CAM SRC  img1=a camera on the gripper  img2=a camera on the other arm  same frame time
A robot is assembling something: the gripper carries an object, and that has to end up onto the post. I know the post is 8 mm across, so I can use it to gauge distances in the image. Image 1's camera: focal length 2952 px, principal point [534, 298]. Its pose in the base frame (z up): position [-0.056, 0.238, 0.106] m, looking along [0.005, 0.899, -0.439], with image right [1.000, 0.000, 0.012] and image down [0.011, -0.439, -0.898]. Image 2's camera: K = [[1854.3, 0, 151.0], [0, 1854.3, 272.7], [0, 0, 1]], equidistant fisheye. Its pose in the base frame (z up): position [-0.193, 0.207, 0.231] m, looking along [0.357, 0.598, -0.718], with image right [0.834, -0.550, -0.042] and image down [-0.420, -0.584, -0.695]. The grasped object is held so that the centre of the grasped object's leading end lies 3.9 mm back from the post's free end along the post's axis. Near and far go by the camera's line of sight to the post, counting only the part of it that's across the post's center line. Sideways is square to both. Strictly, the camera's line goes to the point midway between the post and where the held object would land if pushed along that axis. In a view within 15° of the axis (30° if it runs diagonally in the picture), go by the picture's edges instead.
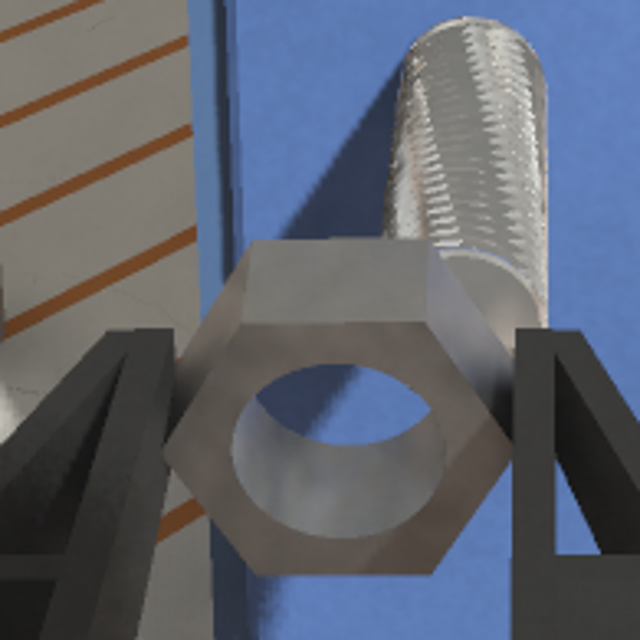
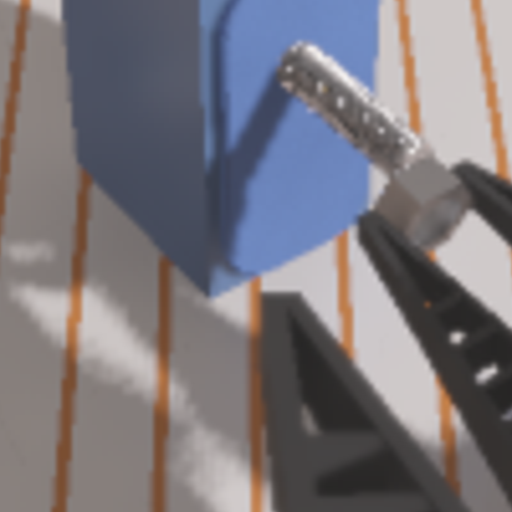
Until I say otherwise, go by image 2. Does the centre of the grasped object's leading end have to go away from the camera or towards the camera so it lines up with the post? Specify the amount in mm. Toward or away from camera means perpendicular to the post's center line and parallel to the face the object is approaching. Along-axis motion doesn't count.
away, 3.1 mm
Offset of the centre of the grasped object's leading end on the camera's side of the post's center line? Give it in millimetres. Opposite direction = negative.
3.1
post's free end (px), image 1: [460, 329]
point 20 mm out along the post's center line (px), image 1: [448, 563]
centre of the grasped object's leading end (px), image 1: [346, 361]
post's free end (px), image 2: [415, 166]
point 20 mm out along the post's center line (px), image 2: [504, 245]
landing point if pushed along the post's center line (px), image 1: [351, 321]
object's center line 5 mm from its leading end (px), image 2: [428, 215]
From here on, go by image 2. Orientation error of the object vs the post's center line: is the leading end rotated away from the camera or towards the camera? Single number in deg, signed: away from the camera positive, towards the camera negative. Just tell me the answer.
-5.4
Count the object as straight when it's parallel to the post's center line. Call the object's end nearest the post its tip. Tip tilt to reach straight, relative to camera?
5.4° away from the camera.
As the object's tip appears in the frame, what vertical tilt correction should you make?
Tip tilted down
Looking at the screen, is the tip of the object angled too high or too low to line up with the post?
Too high
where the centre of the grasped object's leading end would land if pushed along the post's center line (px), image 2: [389, 178]
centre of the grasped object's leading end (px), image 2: [406, 192]
